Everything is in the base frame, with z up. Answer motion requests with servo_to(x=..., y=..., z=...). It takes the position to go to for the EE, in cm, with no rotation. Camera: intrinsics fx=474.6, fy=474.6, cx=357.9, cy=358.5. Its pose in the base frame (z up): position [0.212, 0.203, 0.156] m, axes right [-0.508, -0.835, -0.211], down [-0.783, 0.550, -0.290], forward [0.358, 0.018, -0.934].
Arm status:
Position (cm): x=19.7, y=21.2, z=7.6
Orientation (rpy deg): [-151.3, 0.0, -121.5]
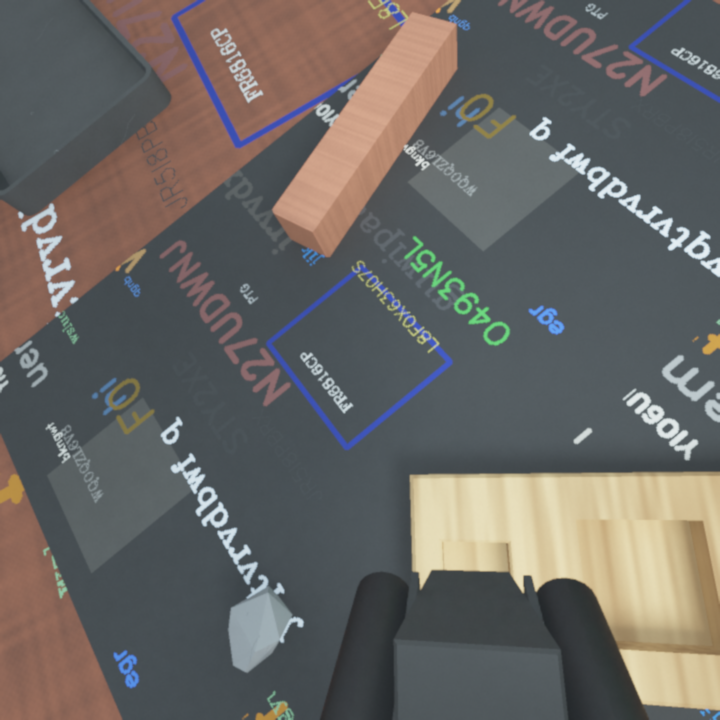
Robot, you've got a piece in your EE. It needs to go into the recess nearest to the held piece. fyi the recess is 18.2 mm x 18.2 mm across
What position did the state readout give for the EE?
x=19.7, y=21.2, z=7.6
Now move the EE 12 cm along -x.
servo_to(x=7.7, y=21.2, z=7.6)
